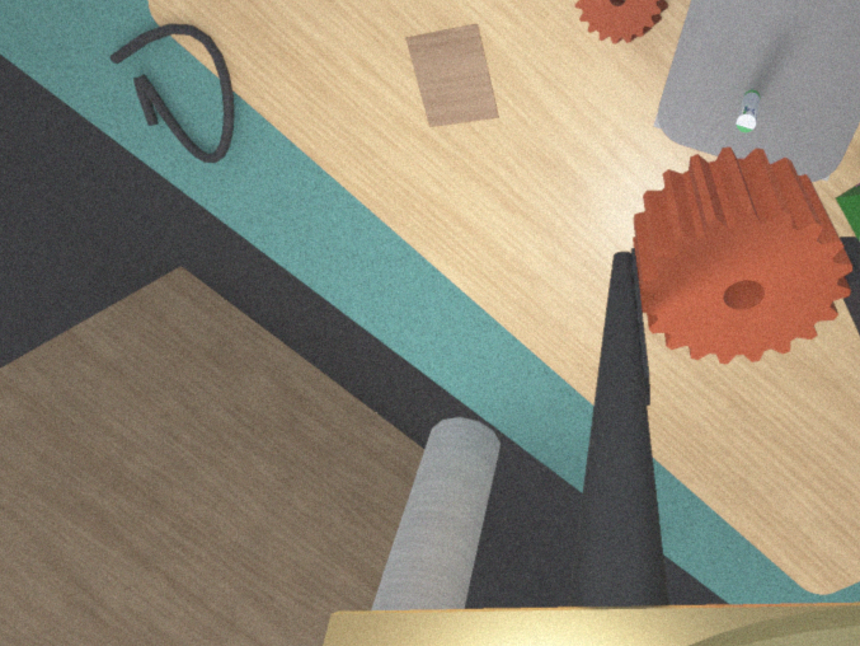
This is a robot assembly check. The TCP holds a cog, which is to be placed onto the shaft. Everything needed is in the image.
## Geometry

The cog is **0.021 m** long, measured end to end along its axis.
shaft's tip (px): (745, 123)
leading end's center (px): (724, 226)
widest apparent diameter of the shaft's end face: 19 px
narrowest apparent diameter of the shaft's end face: 18 px
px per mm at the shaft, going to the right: 3.2
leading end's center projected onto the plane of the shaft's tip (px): (747, 122)
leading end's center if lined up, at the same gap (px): (722, 228)

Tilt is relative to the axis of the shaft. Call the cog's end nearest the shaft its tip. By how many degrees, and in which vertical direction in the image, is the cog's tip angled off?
13.0° up

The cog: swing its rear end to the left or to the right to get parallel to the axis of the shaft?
left

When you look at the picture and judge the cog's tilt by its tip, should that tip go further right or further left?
The tip should go further right.

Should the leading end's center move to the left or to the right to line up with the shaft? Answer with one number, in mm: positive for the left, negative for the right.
0.4
